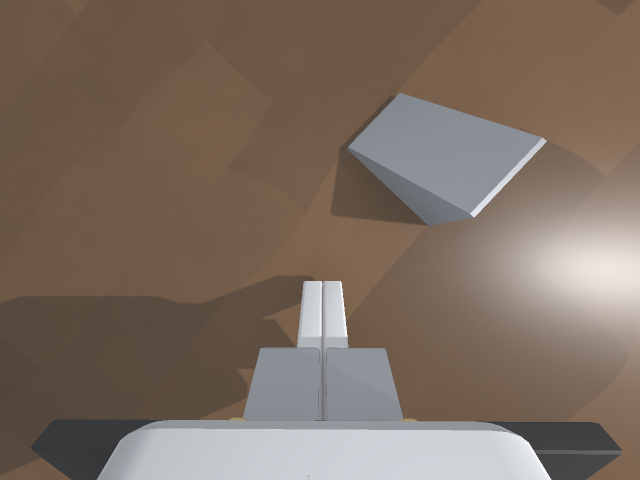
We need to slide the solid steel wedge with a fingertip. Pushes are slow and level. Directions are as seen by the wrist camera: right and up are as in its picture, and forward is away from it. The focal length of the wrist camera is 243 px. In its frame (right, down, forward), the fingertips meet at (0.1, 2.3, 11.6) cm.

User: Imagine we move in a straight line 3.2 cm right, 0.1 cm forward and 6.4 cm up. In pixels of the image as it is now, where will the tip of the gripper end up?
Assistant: (388, 153)

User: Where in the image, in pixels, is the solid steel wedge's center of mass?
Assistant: (436, 163)

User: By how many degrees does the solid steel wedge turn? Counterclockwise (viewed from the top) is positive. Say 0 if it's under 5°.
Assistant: -26

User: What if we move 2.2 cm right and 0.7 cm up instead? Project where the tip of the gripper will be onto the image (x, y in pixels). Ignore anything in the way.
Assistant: (368, 271)

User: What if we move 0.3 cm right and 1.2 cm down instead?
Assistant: (329, 313)
